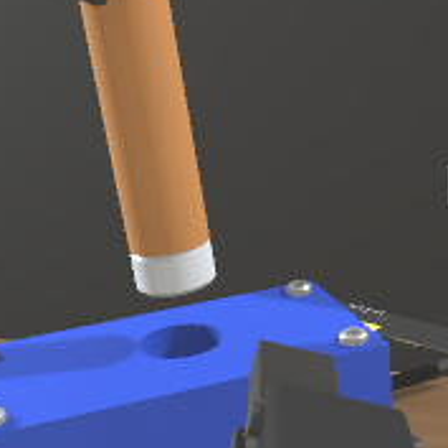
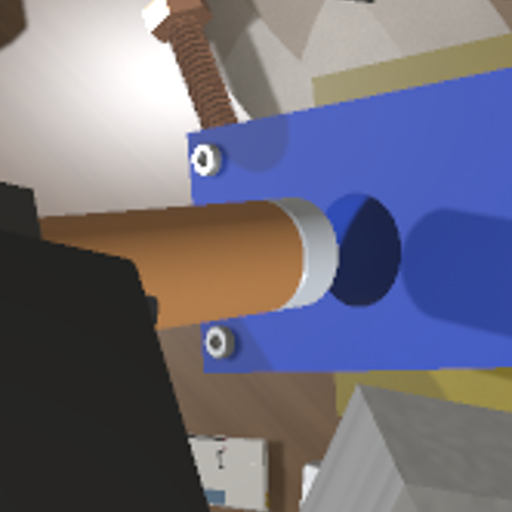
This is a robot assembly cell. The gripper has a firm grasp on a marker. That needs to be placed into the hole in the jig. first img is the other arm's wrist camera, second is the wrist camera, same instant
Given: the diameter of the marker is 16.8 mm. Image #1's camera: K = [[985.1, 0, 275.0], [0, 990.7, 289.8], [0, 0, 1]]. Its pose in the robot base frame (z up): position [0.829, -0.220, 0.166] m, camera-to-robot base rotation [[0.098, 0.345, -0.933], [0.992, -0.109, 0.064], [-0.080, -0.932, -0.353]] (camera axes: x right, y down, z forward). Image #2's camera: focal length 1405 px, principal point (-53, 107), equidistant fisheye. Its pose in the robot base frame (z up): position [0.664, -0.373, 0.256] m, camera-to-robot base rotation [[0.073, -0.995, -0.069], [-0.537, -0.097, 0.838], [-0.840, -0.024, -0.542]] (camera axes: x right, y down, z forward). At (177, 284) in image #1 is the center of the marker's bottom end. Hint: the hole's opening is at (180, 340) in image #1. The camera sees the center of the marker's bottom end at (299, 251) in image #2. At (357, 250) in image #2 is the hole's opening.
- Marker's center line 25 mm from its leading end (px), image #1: (155, 168)
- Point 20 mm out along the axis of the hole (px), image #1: (169, 252)
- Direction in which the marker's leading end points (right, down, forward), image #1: [0.14, 0.93, 0.33]
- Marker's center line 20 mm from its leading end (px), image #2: (211, 262)
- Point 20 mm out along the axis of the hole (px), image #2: (271, 256)
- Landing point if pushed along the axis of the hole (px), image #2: (353, 247)
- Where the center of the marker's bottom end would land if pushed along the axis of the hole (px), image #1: (184, 340)
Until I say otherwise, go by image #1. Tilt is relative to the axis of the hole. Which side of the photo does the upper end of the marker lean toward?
The left.
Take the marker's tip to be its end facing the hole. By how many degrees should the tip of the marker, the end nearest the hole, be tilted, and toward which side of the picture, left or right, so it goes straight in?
3° to the left
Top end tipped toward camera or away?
away
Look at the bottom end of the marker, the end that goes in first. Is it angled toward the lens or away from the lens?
toward
